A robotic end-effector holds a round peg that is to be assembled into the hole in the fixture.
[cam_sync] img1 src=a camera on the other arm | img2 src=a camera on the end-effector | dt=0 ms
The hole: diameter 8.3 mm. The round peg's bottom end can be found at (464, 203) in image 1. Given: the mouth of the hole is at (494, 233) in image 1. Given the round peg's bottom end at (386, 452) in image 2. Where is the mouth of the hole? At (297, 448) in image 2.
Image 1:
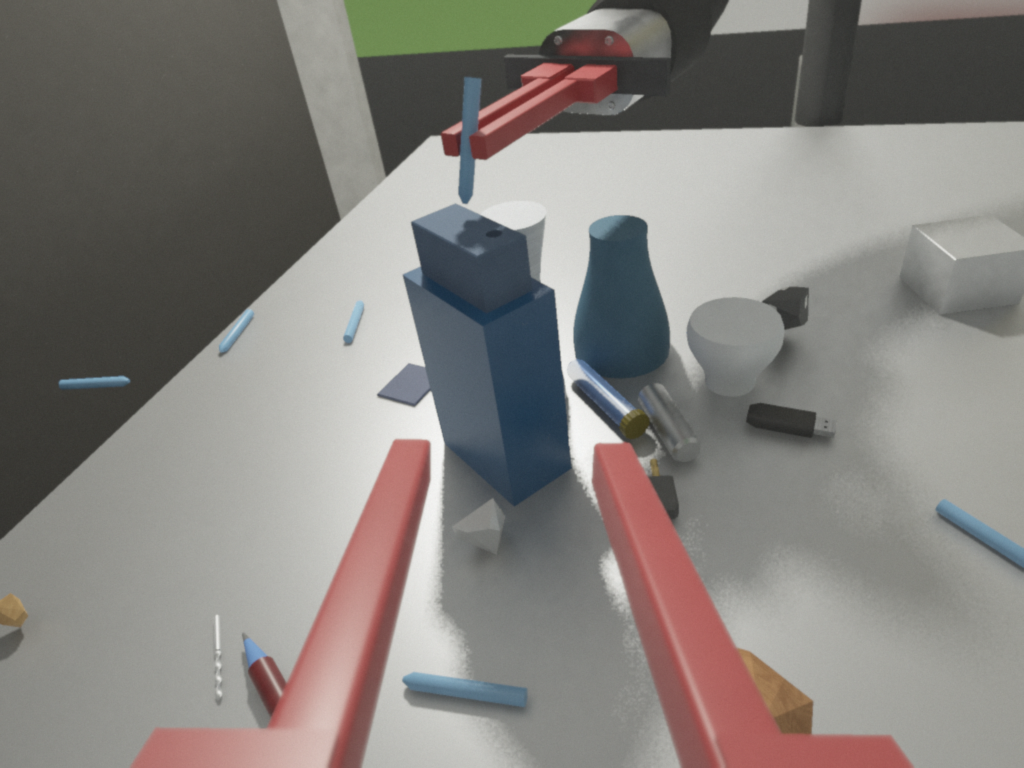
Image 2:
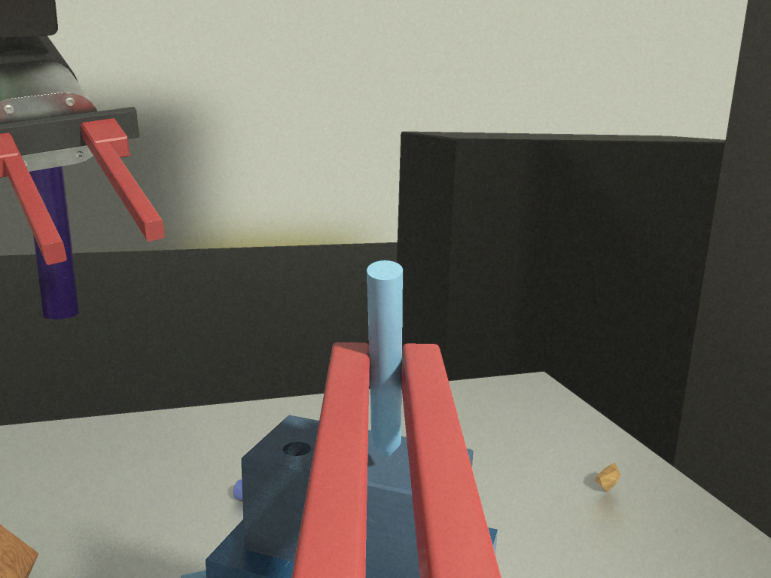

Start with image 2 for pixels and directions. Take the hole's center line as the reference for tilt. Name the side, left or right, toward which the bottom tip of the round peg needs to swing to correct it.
left

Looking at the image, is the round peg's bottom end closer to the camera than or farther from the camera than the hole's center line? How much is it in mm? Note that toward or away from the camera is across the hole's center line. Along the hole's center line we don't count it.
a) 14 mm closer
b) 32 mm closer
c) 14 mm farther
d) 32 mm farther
a

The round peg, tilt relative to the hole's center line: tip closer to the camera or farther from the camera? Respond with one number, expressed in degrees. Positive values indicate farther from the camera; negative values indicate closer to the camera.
+19

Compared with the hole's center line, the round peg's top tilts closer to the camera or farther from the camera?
Closer
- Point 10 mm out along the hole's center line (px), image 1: (491, 214)
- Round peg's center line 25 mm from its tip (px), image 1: (468, 152)
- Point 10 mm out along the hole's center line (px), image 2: (296, 417)
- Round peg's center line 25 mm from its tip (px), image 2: (385, 384)
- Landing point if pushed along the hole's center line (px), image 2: (385, 473)
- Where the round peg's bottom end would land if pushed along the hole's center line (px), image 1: (467, 215)

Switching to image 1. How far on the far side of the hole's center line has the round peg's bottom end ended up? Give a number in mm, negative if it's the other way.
+26

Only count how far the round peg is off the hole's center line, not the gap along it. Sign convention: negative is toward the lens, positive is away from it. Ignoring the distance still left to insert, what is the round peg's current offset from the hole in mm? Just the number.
26
